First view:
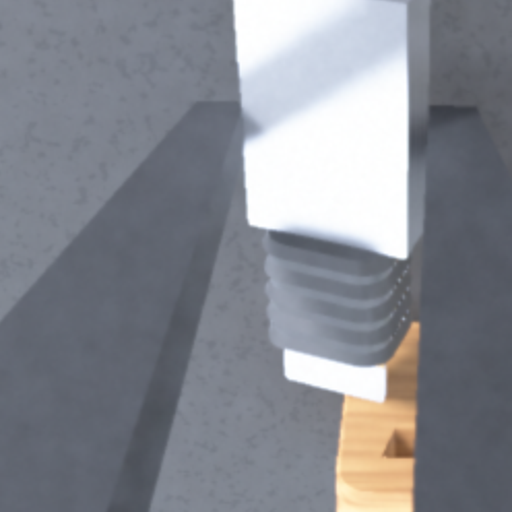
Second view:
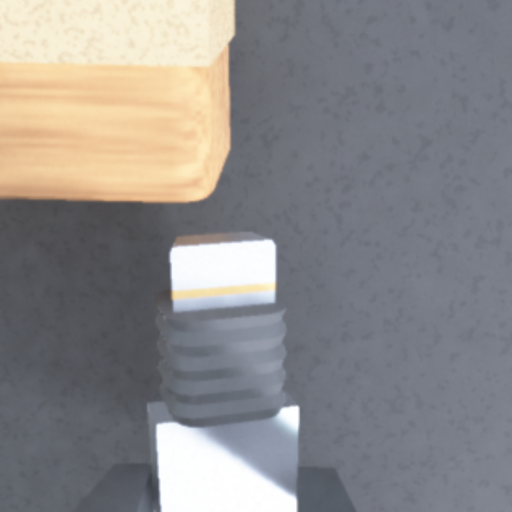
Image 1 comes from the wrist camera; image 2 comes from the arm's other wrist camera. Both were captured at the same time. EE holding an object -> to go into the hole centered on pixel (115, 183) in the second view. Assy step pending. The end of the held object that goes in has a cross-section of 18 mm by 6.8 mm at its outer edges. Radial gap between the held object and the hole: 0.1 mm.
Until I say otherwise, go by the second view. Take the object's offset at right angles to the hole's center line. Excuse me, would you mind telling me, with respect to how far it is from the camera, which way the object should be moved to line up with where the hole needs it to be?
Nearer the camera

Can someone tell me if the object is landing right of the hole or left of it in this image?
It's landing right of it.
